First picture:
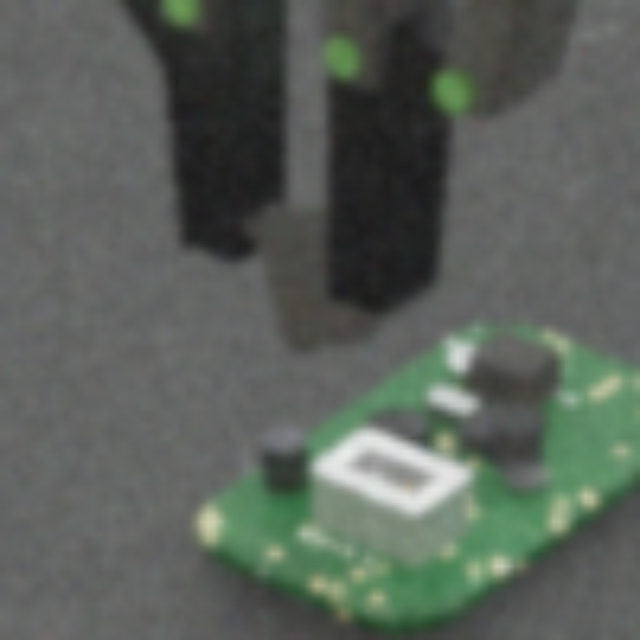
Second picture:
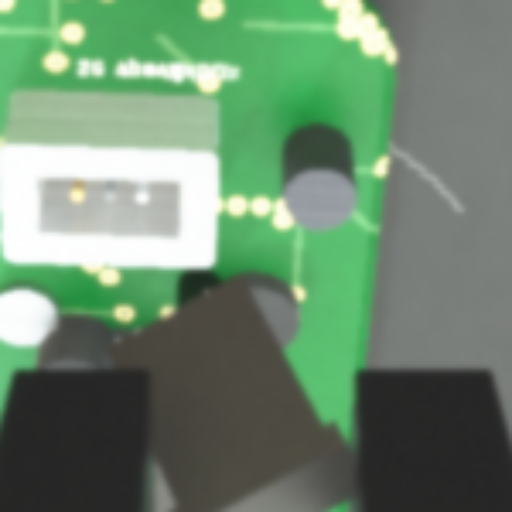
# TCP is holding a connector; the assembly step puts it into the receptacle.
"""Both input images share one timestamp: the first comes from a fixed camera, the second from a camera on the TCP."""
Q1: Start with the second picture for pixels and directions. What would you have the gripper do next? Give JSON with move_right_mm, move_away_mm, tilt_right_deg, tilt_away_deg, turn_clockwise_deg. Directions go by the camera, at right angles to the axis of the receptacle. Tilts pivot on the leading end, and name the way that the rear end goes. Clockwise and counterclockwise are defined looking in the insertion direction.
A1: {"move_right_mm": -6.1, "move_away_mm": 2.7, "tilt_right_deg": -21, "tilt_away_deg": -3, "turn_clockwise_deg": 24}
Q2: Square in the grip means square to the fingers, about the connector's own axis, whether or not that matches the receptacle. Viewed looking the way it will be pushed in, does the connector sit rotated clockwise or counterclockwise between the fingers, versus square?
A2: counterclockwise
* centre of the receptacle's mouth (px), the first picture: [391, 470]
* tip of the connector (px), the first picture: [335, 342]
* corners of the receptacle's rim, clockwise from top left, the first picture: [339, 466], [369, 445], [443, 475], [413, 496]
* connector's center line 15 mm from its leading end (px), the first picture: [303, 222]
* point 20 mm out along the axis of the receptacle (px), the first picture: [388, 327]
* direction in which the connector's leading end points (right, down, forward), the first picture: [0.26, 0.92, 0.30]
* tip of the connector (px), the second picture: [184, 328]
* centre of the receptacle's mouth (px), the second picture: [108, 208]
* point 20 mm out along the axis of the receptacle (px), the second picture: [90, 382]
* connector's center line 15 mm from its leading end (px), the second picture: [263, 487]
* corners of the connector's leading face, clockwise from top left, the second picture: [103, 344], [239, 270], [263, 313], [131, 385]
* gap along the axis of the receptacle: 17 mm
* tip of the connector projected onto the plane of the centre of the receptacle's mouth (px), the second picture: [190, 185]
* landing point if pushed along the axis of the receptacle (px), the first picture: [338, 462]
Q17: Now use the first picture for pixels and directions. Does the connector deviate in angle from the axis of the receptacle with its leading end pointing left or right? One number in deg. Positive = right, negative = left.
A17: 13
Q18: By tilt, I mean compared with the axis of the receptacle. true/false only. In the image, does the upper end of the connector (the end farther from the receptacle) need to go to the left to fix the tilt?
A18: false
